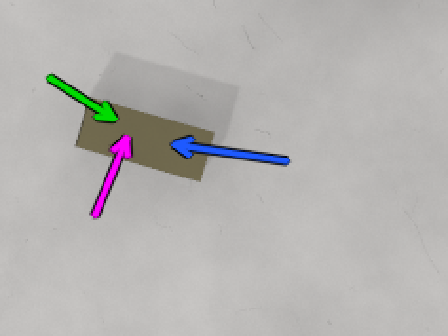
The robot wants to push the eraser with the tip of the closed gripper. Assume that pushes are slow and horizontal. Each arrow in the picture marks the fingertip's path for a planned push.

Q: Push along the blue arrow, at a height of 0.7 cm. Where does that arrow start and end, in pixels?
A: From (286, 160) to (174, 144)

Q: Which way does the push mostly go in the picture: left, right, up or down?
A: left

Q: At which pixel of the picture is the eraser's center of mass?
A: (143, 139)

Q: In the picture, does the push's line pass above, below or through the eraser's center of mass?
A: Through it

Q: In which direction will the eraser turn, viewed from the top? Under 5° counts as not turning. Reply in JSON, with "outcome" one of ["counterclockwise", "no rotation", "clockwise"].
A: {"outcome": "no rotation"}
